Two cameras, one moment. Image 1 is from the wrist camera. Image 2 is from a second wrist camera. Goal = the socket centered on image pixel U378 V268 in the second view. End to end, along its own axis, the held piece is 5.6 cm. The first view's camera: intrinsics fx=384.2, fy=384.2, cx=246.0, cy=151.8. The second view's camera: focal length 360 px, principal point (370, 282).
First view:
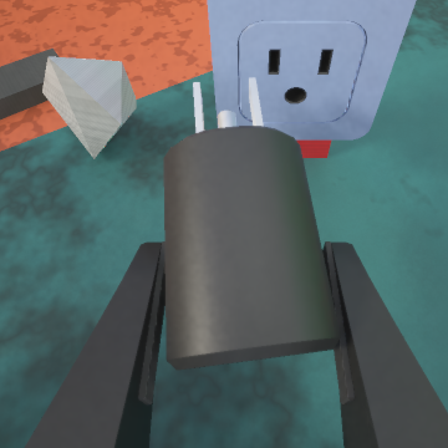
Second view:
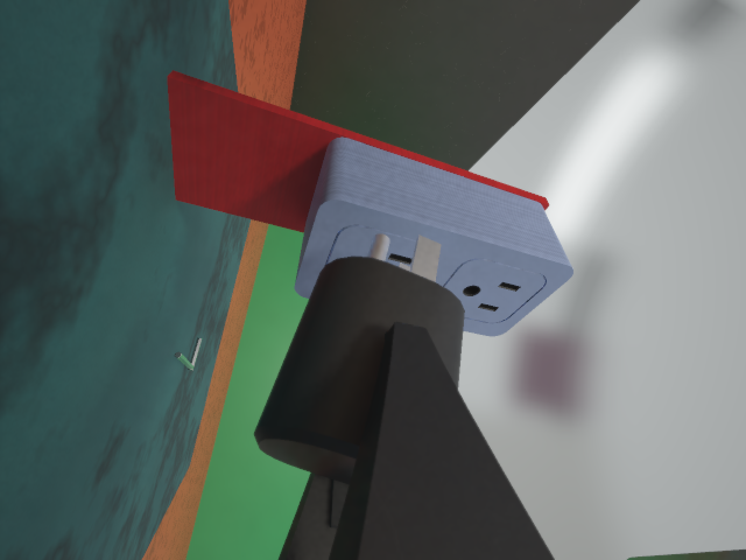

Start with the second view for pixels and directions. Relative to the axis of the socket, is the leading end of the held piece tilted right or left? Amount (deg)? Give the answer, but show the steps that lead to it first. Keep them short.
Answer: Leading end at (401, 247)
50 mm back along its center line: (355, 435)
If it were straight, that would be at (416, 439)
The difference has a component of 61.7 px left
At about 5.39 px/mm, that's 61.7 / 5.39 = 11.4 mm
Its tail end leans asin(11.4 / 50) = 13° that way, so its leading end points right
So: Right, 13°
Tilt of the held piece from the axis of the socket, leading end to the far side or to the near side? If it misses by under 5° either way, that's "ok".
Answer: ok
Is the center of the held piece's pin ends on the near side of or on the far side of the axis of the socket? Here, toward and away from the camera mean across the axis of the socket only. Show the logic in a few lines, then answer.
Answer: The second view: leading end at (401, 247), socket at (378, 268)
The first view: leading end at (225, 100), socket at (297, 78)
Let g be the gap along the axis, d the offset away from the second view's camera, and s the offset to the right in the second view
s ≈ 7.2 mm
In the second view it looks -5.6 mm out along the axis: 0.74 g + 0.67 d - 0.03 s = -5.6
In the first view it looks -18.0 mm across the axis (right is positive): 0.98 d - 0.21 s = -18.0
Solving: g = 8.0 mm, d = -16.8 mm
So: Near side
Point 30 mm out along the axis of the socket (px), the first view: (310, 170)
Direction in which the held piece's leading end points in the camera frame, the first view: [-0.12, -0.87, 0.48]
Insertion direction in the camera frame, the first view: [0.00, -0.76, 0.65]
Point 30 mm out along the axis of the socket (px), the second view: (379, 350)
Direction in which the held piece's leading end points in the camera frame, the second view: [0.23, -0.77, 0.60]
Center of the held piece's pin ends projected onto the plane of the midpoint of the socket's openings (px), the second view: (400, 227)
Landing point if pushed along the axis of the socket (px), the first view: (226, 79)
